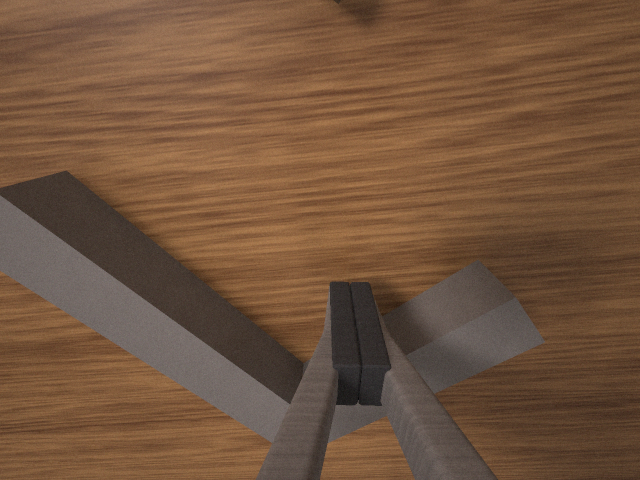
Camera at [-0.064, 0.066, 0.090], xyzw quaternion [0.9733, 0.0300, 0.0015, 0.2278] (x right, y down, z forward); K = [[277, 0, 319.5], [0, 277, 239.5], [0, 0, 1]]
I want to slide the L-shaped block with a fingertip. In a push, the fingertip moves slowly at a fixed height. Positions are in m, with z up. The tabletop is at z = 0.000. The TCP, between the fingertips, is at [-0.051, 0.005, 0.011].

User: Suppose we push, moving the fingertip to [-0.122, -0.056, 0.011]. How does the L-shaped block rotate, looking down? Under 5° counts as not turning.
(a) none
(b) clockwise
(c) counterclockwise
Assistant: a
